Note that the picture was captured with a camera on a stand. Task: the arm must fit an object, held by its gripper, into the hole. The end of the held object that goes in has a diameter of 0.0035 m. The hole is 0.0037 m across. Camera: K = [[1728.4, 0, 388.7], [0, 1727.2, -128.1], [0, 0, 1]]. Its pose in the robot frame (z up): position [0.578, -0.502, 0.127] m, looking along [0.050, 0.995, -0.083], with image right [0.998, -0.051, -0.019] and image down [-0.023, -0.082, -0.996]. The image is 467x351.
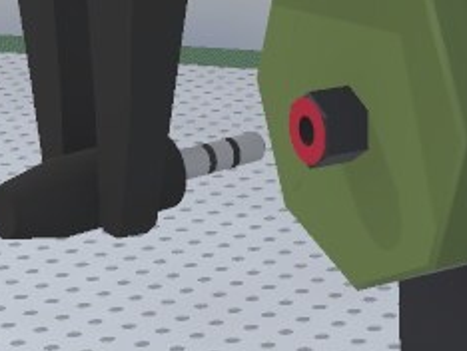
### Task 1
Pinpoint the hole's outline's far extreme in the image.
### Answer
(299, 132)

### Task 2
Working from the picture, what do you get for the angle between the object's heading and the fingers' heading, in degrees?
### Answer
92 degrees

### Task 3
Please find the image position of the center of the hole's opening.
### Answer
(306, 130)

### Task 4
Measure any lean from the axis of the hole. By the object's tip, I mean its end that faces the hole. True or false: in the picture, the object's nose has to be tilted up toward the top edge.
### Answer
False

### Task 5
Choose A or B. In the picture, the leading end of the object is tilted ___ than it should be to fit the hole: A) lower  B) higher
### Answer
B

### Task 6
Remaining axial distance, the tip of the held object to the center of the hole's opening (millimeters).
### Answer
6.5 mm

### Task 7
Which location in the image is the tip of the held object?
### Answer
(259, 145)

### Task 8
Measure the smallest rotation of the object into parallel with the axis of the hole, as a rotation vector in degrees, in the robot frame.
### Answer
[-1, 1, -9]

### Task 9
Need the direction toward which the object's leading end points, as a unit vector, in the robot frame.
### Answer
[0.76, 0.65, 0.03]

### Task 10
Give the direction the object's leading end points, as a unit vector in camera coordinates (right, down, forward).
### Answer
[0.72, -0.10, 0.68]

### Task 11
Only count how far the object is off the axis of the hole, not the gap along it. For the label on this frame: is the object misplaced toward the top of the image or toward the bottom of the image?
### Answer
Bottom

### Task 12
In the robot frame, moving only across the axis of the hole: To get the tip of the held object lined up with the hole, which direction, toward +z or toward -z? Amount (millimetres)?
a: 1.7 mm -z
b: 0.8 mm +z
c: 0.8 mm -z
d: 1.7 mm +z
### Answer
b

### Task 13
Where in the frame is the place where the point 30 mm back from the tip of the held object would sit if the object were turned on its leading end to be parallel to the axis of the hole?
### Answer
(21, 186)

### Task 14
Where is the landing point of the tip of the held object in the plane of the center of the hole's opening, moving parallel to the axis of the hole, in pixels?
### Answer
(305, 136)

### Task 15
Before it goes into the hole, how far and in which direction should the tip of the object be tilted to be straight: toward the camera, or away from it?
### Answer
8° toward the camera

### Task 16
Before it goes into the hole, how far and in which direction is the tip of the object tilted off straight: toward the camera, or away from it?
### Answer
8° away from the camera

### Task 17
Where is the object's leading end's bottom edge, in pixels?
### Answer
(261, 155)
